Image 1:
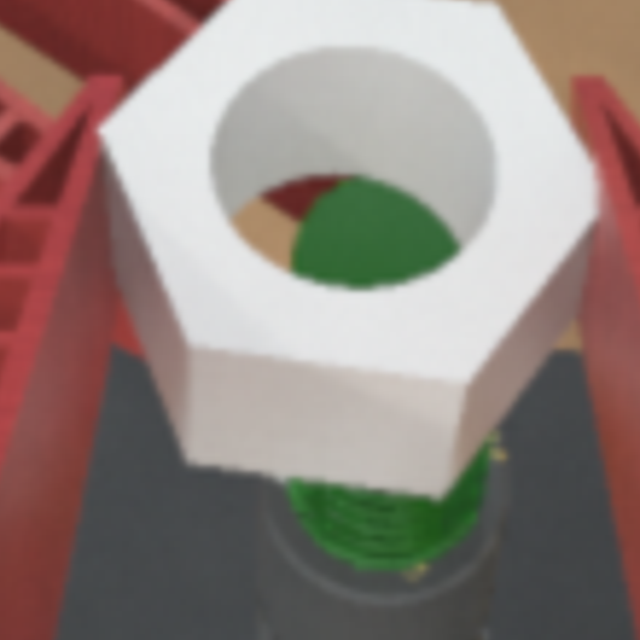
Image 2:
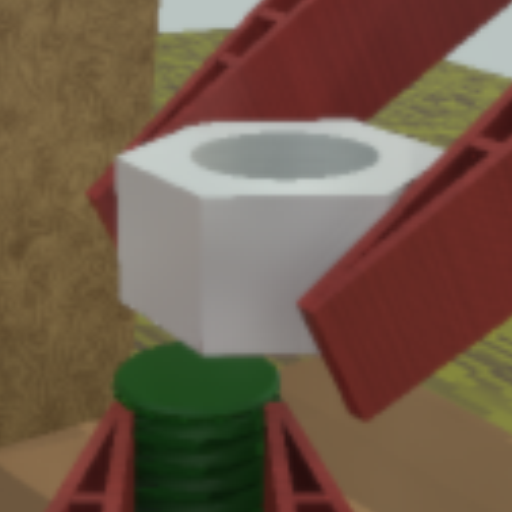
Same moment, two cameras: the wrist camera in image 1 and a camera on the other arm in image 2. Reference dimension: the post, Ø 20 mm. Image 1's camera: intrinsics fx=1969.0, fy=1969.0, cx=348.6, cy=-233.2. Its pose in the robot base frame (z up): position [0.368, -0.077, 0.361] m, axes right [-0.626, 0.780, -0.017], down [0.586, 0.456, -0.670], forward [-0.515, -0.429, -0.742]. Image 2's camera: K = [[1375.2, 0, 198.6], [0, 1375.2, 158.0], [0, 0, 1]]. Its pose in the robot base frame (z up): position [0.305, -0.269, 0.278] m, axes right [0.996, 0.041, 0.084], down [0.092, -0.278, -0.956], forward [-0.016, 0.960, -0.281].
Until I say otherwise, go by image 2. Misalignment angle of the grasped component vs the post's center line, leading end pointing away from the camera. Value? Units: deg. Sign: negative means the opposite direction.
-2
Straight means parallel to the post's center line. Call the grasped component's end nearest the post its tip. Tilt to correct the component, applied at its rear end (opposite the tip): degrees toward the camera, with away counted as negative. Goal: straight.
2°
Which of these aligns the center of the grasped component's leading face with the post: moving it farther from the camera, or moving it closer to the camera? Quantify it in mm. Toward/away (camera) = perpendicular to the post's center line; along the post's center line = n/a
closer, 0.5 mm
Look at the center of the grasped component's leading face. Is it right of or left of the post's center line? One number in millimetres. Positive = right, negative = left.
+9.8
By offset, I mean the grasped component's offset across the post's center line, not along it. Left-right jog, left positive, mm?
9.8 mm
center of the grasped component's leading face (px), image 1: [339, 286]
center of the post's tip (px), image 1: [404, 259]
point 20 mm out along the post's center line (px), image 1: [418, 118]
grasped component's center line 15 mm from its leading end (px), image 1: [352, 177]
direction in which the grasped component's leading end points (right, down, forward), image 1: [-0.07, 0.71, 0.70]
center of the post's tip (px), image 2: [197, 373]
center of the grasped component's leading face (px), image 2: [284, 300]
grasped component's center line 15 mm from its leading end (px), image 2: [284, 172]
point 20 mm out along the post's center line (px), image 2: [197, 207]
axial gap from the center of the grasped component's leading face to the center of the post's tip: 8.9 mm
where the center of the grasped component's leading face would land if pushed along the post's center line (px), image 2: [282, 372]
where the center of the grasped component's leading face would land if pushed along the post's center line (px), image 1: [336, 344]
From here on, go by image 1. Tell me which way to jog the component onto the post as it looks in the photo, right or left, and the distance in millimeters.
Right, 5.1 millimeters
